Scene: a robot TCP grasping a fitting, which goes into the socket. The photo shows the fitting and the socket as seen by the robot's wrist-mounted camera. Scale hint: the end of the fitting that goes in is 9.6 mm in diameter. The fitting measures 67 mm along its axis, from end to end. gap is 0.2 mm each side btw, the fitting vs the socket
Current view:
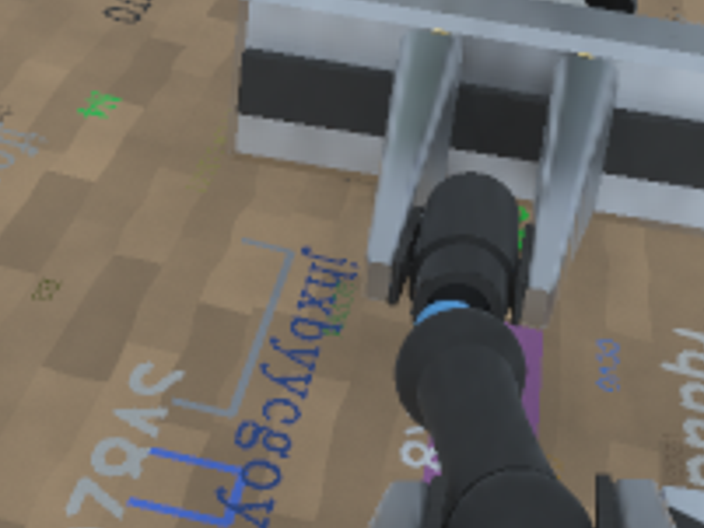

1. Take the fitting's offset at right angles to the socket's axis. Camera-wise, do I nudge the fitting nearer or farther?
farther

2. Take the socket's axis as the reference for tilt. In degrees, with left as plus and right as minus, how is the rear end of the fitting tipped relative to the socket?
-10°

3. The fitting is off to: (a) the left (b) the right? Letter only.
a

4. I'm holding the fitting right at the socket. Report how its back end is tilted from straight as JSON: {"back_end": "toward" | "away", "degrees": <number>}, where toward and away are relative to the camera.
{"back_end": "toward", "degrees": 6}
